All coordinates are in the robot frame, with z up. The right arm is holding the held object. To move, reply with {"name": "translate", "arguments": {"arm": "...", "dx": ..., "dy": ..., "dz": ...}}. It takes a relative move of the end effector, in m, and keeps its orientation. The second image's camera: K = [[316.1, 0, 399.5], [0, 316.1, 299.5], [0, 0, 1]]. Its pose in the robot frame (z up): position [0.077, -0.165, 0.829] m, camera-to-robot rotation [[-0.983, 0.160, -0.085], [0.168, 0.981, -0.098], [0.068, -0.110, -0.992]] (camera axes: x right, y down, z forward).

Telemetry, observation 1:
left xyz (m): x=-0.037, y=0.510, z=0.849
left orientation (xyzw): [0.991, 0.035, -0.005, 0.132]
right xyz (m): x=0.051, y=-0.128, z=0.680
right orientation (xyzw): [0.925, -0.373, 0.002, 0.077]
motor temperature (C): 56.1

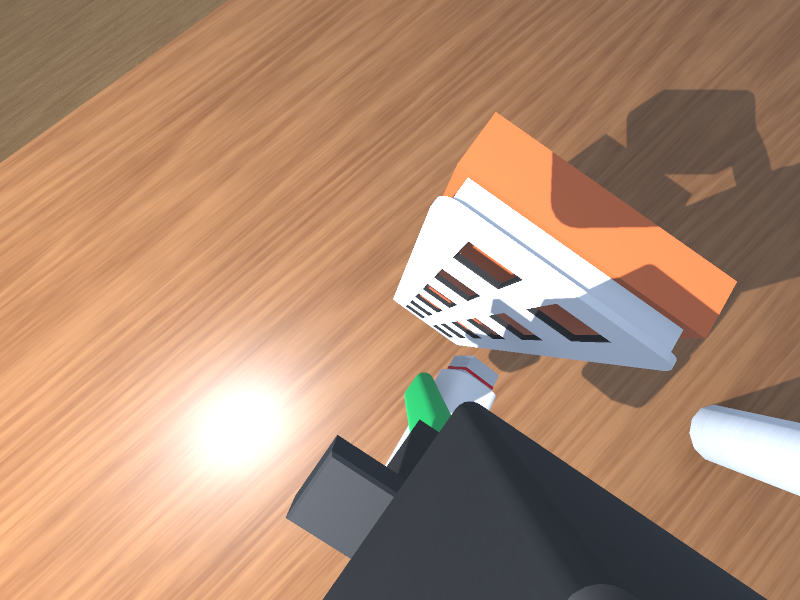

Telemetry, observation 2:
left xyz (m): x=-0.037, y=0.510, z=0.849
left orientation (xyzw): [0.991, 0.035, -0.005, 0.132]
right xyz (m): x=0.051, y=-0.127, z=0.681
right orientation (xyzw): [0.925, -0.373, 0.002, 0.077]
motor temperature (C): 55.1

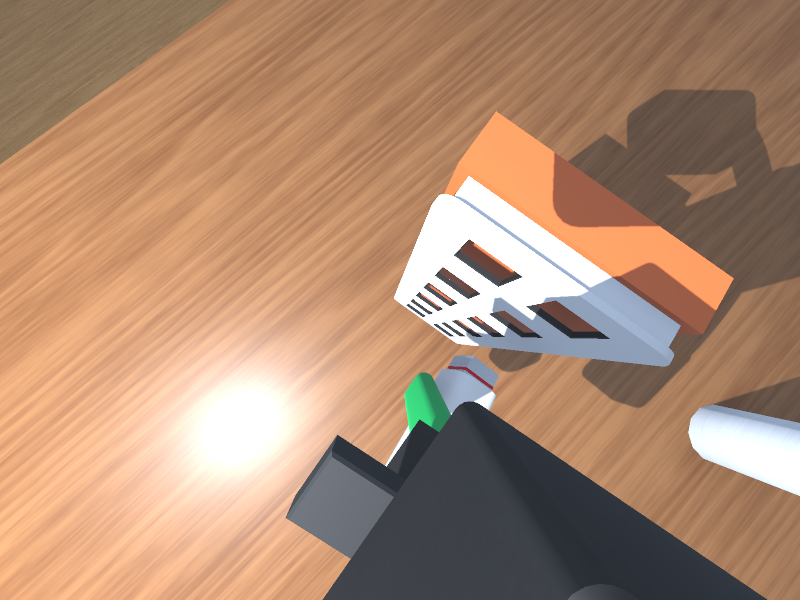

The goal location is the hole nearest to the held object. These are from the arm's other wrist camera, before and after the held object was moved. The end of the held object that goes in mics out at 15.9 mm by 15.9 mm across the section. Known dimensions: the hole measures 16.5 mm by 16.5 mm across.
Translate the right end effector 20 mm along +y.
{"name": "translate", "arguments": {"arm": "right", "dx": 0.000, "dy": 0.020, "dz": 0.000}}
